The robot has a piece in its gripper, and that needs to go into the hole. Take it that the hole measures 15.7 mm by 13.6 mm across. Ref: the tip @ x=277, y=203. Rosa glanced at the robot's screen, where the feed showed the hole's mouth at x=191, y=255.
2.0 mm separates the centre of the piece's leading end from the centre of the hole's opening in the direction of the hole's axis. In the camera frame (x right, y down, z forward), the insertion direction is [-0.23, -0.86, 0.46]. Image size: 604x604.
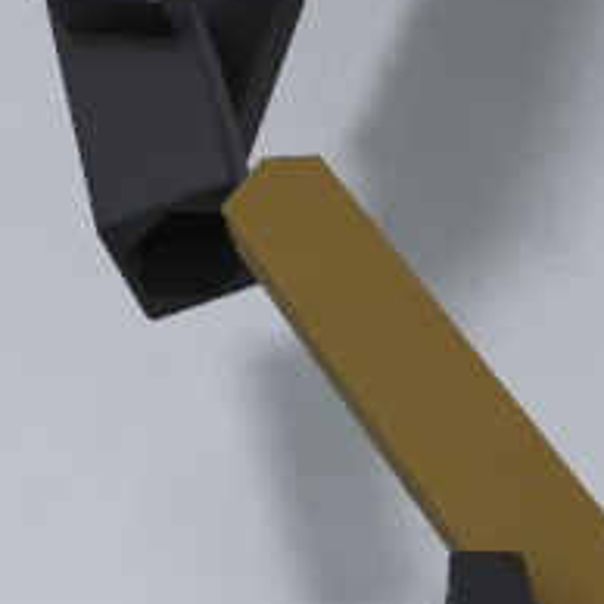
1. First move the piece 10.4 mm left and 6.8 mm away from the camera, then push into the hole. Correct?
No. Tilt the piece's rear end 14° left and 7° away from the camera, pivoting on its tip. Roll it 3° counterclockwise, as seen from its rear end. Then make that move, and push it straight in.
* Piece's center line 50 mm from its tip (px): x=524, y=533
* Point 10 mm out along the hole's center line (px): x=209, y=327
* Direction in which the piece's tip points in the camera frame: [-0.45, -0.71, 0.54]
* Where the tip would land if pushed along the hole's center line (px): x=273, y=189
